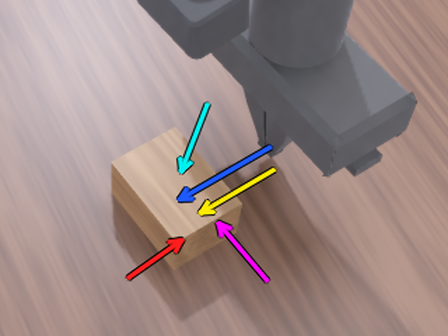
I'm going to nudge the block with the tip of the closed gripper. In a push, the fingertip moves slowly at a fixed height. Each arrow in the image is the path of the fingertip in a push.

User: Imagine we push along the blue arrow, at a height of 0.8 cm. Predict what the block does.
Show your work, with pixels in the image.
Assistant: The push goes from [270, 147] to [179, 199].
In the image, it goes mostly left.
The center of mass is at [174, 197]. Projected to the push's height, it's at [173, 203].
The push's line passes through the center of mass.
Pushing left, through the center of mass, slides it with almost no turn.
Answer: It slides along with almost no turn.
